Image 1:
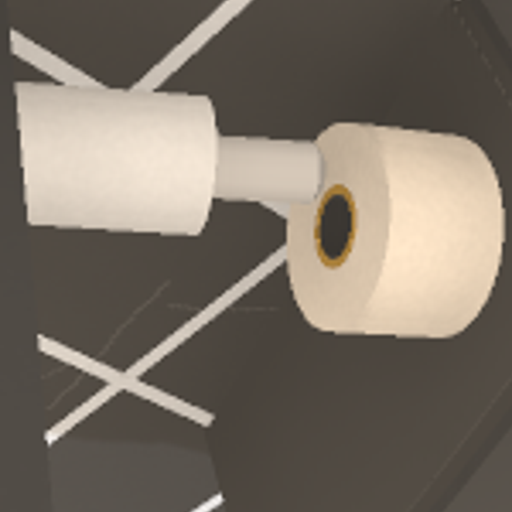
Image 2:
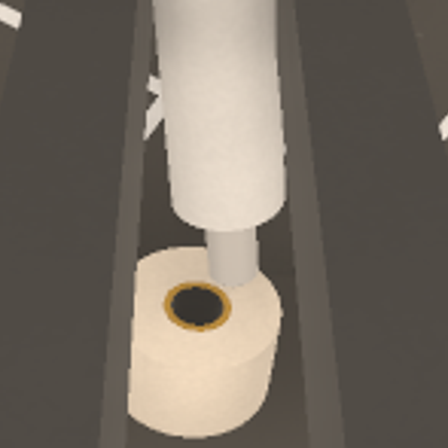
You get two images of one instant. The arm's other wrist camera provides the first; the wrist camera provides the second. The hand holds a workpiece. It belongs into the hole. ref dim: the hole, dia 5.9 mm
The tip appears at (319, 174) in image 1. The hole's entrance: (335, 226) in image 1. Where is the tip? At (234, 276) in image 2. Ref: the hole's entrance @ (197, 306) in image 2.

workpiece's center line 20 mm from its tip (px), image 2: (223, 126)

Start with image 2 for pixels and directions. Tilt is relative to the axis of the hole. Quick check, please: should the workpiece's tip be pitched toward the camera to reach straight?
No

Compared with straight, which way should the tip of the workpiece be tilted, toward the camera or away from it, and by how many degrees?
Away from the camera, 6°
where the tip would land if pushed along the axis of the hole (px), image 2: (231, 292)

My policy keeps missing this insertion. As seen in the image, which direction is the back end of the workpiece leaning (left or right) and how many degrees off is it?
Left, 9 degrees
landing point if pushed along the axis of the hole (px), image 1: (344, 176)

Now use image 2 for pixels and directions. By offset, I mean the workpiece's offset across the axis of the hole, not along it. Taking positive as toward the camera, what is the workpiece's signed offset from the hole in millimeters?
-2.8 mm

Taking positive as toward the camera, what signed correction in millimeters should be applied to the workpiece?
+2.8 mm
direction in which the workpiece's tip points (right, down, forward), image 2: [0.07, 0.90, 0.44]
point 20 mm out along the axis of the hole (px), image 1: (131, 207)
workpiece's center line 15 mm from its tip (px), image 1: (155, 162)
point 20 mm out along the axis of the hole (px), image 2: (213, 173)
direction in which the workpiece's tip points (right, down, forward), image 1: [1.00, 0.07, 0.02]
